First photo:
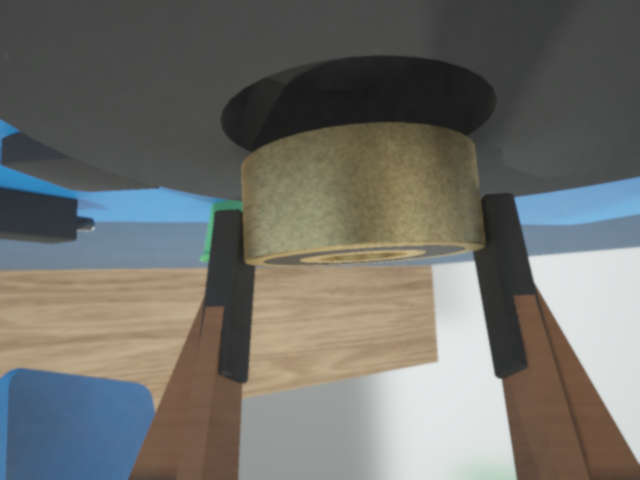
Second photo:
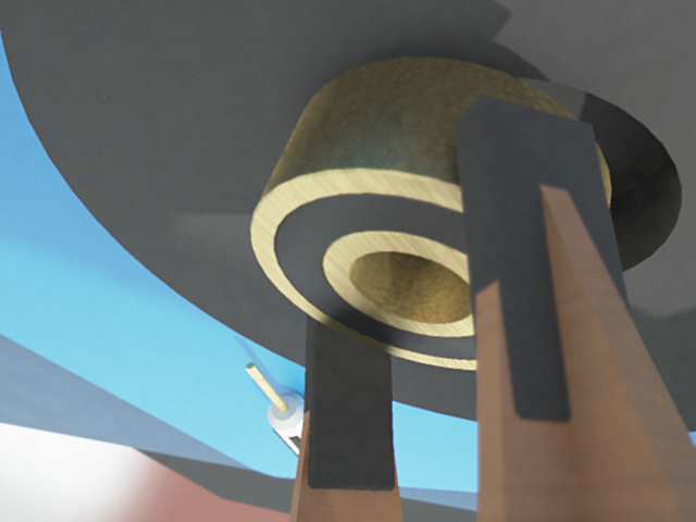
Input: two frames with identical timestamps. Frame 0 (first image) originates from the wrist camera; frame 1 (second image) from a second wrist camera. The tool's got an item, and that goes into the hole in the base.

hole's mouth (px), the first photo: (355, 127)
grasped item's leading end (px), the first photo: (355, 167)
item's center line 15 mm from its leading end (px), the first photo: (360, 239)
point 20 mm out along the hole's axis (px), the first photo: (360, 236)
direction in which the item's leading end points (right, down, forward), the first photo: [-0.06, -0.99, 0.12]
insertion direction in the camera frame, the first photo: [-0.04, -0.99, 0.11]
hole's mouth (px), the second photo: (511, 201)
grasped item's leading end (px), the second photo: (443, 186)
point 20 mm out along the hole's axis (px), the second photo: (486, 308)
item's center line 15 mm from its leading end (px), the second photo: (418, 268)
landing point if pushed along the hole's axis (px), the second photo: (449, 166)
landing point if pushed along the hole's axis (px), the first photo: (354, 147)
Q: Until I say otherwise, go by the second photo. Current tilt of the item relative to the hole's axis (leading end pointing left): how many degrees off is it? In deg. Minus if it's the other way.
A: 0
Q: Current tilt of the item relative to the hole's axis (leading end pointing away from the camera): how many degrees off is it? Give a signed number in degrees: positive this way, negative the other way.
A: -1
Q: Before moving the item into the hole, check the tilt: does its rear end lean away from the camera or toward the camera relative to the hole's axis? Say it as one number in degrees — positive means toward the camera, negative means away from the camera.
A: -1
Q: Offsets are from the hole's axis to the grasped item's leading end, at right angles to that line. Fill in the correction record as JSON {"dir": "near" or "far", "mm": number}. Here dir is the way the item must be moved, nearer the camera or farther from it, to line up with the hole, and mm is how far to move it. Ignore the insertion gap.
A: {"dir": "far", "mm": 4.6}
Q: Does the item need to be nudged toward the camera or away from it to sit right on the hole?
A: Away from it
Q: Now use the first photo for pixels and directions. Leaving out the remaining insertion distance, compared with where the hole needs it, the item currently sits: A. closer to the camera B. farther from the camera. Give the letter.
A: B
